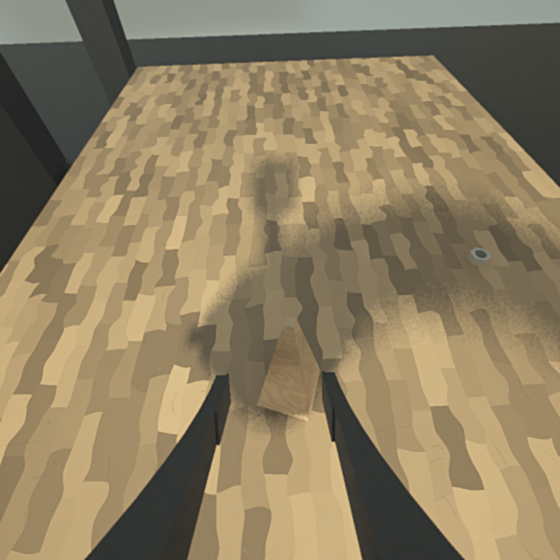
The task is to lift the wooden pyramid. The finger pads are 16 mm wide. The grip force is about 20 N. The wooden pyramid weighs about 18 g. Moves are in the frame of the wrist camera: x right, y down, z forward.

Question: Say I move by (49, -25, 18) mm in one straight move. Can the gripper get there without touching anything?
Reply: No.

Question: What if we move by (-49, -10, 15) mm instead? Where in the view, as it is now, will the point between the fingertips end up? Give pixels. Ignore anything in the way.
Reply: (186, 359)

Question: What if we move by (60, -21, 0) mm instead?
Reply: (397, 342)

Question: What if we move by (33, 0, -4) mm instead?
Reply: (345, 389)

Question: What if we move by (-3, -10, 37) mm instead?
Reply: (272, 348)
